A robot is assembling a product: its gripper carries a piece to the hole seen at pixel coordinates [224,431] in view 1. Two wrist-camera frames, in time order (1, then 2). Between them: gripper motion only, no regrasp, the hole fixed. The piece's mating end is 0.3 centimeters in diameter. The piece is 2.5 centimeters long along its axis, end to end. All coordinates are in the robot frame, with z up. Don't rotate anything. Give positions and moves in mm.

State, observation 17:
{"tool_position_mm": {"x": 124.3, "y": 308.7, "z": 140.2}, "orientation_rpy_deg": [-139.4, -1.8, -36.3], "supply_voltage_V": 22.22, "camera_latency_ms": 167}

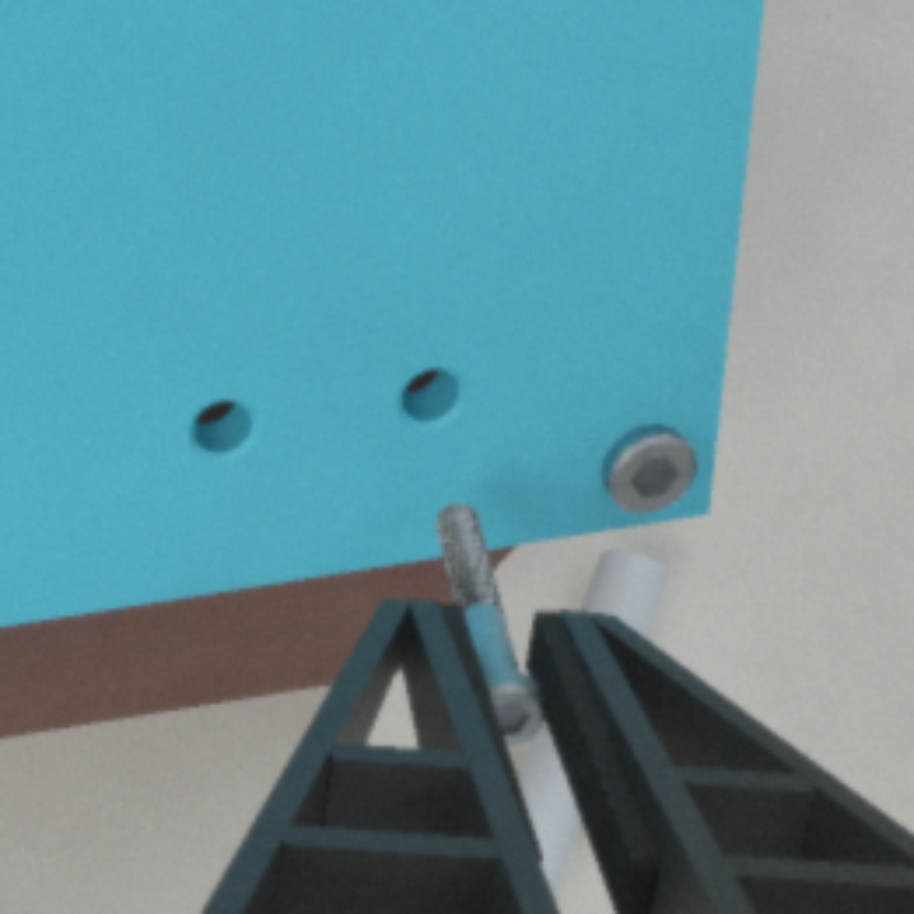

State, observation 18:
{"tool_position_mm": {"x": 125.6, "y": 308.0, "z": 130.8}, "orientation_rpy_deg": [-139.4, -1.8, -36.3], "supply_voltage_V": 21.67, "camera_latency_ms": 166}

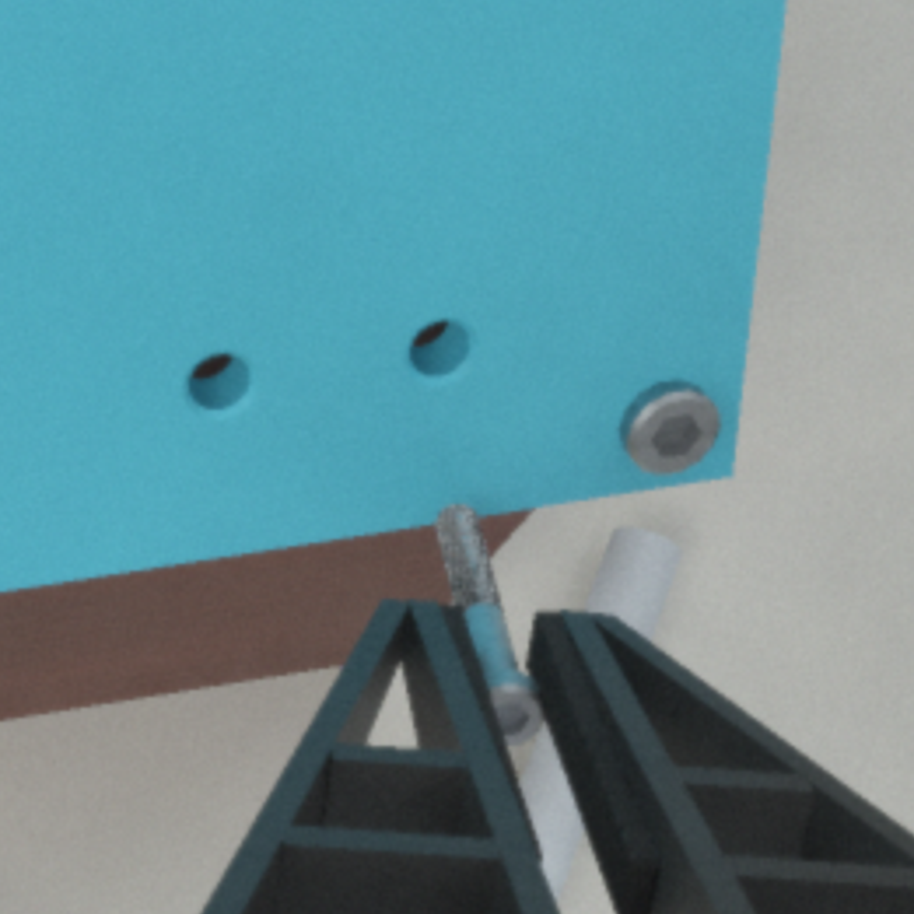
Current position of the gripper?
{"x": 125.6, "y": 308.0, "z": 130.8}

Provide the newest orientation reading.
[-139.4, -1.8, -36.3]

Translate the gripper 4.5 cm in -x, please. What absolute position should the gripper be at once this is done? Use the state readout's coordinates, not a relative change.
{"x": 80.6, "y": 308.0, "z": 130.8}

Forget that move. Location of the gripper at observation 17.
{"x": 124.3, "y": 308.7, "z": 140.2}
